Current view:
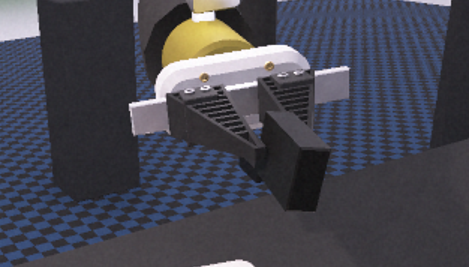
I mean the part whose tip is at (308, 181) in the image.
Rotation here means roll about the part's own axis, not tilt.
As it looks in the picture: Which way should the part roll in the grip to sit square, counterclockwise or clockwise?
Counterclockwise
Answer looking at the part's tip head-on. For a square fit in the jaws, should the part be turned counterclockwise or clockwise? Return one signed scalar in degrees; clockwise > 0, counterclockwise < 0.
-13.9
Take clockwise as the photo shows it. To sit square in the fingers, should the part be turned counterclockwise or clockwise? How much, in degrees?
Counterclockwise, 13.9 degrees
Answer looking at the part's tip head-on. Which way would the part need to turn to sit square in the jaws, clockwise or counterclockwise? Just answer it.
Counterclockwise
